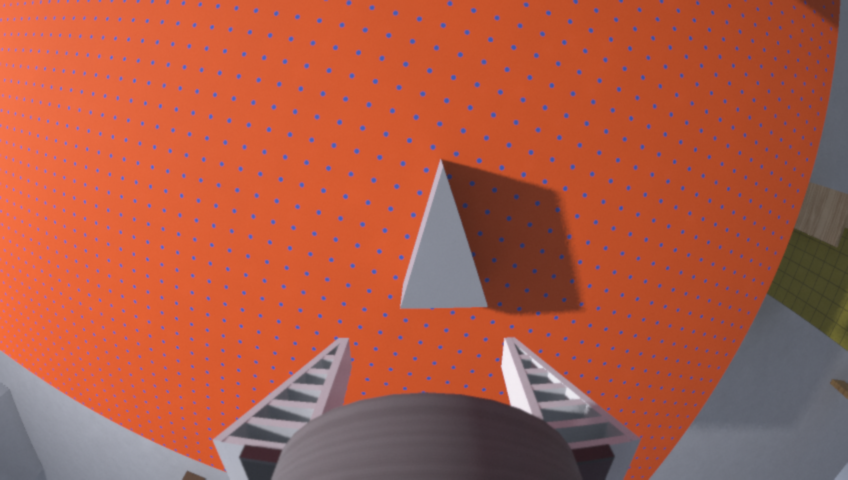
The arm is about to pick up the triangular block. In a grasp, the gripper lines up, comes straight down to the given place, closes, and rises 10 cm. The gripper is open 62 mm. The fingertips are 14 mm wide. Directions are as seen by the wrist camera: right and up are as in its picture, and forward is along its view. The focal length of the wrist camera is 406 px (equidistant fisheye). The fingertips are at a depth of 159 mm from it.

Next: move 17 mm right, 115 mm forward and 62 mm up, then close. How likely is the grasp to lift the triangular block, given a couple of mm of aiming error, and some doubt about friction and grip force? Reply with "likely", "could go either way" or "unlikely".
likely

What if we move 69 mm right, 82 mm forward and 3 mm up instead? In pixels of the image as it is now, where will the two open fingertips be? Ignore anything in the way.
(489, 310) and (584, 307)

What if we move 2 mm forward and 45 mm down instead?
(355, 448) and (497, 448)

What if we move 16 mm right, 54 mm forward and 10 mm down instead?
(397, 343) and (512, 342)

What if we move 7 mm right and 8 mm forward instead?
(371, 348) and (516, 346)

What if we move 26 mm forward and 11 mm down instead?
(360, 359) and (491, 358)

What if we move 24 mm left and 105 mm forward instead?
(342, 308) and (436, 309)

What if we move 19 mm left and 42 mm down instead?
(312, 439) and (454, 444)
